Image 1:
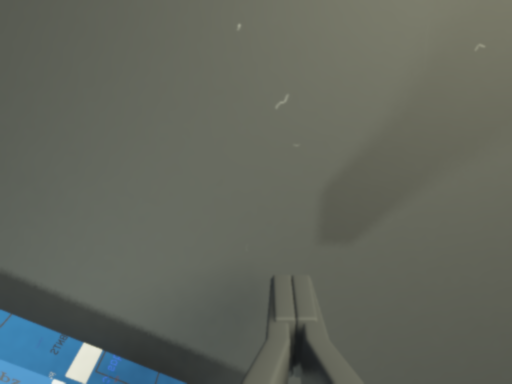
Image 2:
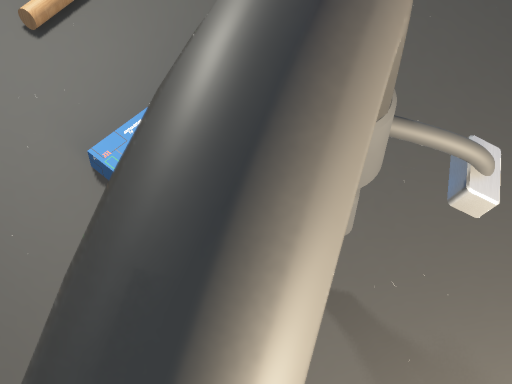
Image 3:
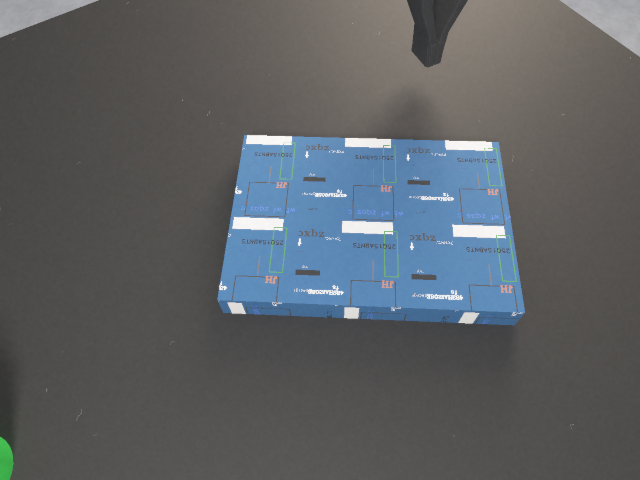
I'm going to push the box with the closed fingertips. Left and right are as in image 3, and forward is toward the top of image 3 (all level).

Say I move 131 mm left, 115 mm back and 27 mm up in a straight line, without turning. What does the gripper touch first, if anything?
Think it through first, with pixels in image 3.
Path of the gripper's tip: (425, 56) to (254, 145)
Height above the table: 24 mm to 51 mm
Nothing is in the way.
Answer: Nothing
